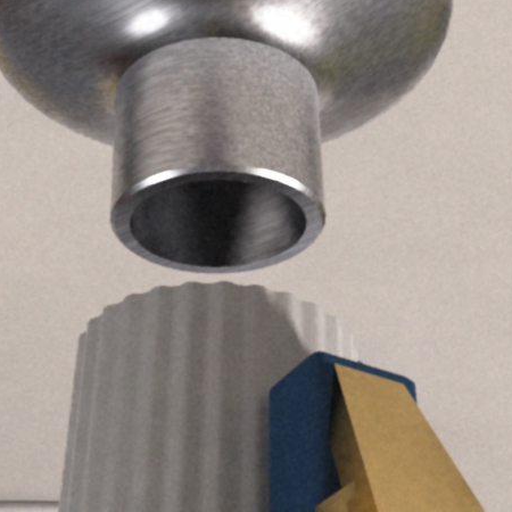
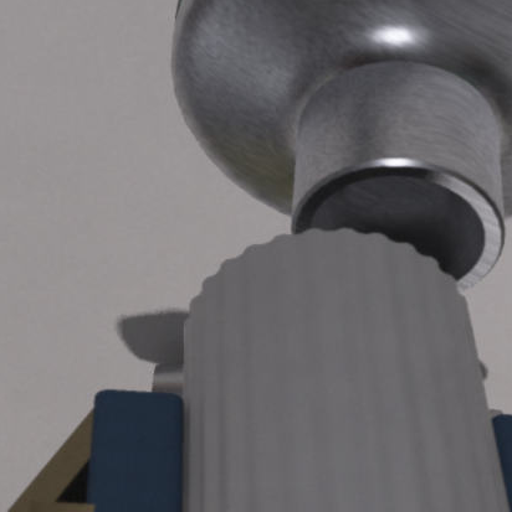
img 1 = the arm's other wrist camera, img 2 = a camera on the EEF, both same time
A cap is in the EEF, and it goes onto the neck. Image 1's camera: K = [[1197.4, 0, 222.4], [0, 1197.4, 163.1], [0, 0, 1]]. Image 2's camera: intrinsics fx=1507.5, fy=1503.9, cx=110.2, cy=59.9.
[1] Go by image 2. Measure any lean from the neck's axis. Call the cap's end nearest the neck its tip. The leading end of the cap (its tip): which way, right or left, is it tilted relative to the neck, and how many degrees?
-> Left, 5.9°
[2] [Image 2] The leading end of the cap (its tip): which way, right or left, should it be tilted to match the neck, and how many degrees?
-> Right, 5.9°
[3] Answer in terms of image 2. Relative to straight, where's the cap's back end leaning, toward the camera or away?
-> It's leaning toward the camera.
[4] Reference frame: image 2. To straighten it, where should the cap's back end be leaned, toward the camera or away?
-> It should be leaned away from the camera.
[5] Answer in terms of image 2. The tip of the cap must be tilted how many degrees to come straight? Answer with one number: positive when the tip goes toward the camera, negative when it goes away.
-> +4.5°
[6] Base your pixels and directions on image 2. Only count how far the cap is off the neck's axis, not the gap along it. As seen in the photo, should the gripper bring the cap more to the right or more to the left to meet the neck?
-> It should bring it more to the right.
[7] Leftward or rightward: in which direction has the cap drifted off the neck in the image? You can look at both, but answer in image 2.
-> Leftward
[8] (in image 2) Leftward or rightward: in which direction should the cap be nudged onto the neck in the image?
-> Rightward
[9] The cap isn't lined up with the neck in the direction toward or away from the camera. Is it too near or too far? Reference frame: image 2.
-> Too far
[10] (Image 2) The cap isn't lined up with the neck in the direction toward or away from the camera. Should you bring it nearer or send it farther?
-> Nearer
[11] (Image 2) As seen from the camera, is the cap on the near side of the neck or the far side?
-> far
